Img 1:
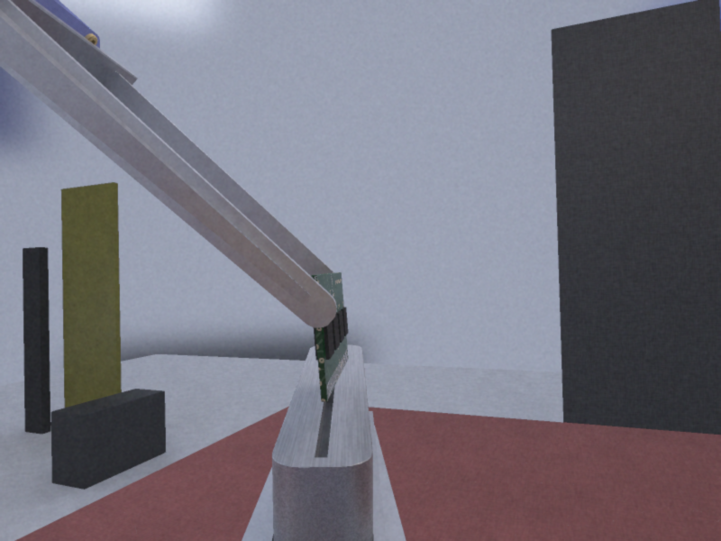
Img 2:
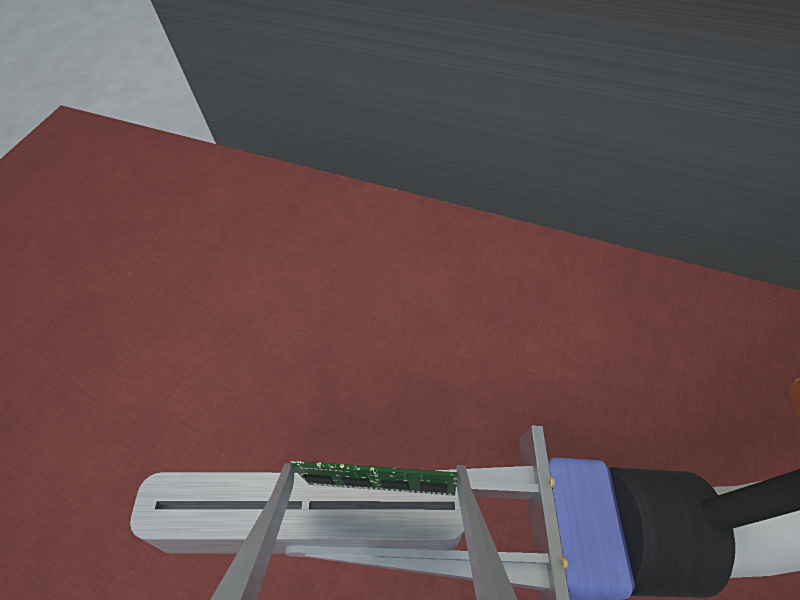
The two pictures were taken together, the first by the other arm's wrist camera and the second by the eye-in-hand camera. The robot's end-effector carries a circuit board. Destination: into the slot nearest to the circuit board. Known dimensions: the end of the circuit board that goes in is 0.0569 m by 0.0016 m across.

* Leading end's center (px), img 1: (337, 376)
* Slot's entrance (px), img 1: (326, 415)
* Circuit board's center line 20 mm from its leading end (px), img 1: (332, 312)
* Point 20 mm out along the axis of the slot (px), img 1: (326, 351)
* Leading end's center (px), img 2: (381, 488)
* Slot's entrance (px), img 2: (381, 505)
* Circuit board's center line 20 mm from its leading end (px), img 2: (376, 476)
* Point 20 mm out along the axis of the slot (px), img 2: (380, 491)
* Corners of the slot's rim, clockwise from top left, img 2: (309, 501), (454, 501), (455, 509), (308, 509)
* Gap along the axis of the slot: 12.1 mm
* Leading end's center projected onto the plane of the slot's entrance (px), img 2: (381, 496)
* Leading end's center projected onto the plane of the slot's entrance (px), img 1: (337, 414)
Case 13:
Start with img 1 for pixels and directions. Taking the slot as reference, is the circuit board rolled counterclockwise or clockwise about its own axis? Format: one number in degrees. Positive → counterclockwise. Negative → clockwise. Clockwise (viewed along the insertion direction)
-5
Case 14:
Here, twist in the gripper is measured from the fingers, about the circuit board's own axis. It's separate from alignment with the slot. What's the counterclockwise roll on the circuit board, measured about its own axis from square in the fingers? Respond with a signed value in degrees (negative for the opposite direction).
-4
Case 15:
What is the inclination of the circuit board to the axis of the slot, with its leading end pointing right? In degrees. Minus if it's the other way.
+4
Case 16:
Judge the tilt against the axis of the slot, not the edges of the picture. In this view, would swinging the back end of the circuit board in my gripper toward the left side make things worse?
Yes
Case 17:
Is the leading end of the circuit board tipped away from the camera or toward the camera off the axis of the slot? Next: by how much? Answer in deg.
4 degrees toward
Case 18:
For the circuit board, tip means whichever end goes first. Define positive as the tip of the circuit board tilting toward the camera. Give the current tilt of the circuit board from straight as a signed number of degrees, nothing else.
4
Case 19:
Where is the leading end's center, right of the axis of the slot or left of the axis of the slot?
Right
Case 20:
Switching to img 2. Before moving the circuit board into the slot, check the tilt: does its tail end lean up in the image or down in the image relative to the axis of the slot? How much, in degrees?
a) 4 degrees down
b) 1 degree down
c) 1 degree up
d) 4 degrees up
a
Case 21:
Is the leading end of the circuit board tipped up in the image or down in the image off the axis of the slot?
Up
